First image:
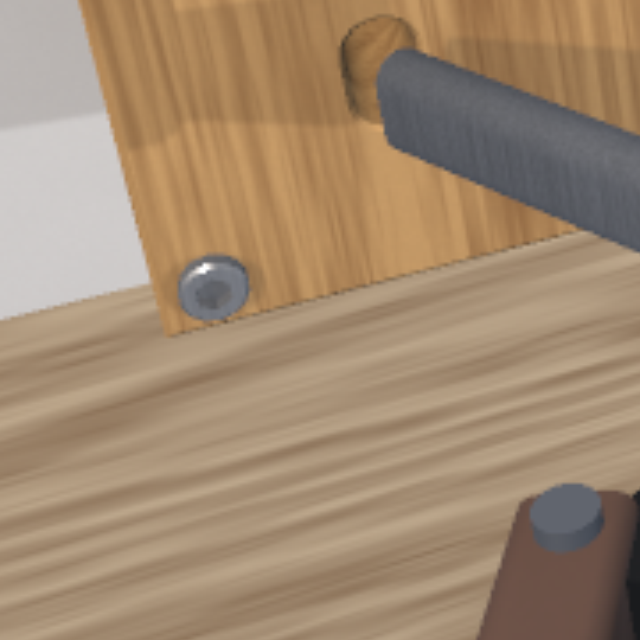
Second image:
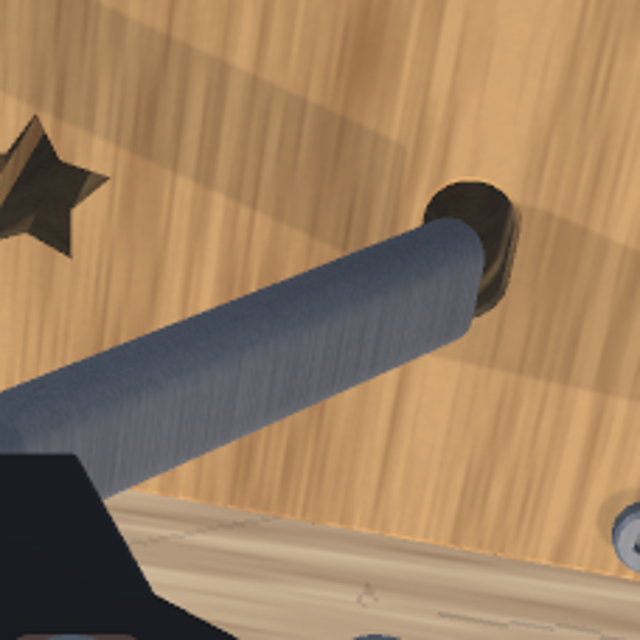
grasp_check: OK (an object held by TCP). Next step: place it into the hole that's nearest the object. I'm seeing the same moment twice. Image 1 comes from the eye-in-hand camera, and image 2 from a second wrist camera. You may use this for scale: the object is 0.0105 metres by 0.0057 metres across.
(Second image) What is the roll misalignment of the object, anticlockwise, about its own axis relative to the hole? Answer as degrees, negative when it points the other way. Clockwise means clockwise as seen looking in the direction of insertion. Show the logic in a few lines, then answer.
Across its tip, its midline runs from x=434, y=338 to x=458, y=220
Matched to the hole, that would run from x=434, y=338 to x=458, y=220
So it's rolled about 0°
Final answer: 0

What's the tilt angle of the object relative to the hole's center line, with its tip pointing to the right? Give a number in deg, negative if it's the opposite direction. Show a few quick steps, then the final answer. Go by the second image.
Tip at x=446, y=280
30 mm back along its center line: x=188, y=389
If it were straight, that would be at x=432, y=466
The difference has a component of 251.3 px to the left
At about 15.16 px/mm, that's 251.3 / 15.16 = 16.6 mm
Its tail end leans asin(16.6 / 30) = 34° that way, so its tip points to the right
Final answer: 34

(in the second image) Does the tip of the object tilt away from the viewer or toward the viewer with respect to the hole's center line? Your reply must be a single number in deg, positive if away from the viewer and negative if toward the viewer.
4

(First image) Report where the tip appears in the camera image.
x=404, y=98

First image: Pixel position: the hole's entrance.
x=385, y=74

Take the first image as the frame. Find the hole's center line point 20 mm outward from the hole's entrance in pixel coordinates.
x=414, y=182

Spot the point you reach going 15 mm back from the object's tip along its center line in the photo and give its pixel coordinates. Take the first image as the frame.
x=516, y=144

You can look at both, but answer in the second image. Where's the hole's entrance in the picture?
x=463, y=250

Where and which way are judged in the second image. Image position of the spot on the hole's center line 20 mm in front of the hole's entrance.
x=456, y=359

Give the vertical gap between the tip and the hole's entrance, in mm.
5.9

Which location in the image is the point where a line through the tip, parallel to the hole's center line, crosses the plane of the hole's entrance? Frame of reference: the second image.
x=448, y=251

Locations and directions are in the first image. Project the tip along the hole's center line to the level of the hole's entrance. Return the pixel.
x=395, y=69

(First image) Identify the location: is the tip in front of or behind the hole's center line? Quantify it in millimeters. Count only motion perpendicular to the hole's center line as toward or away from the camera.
0.2 mm in front
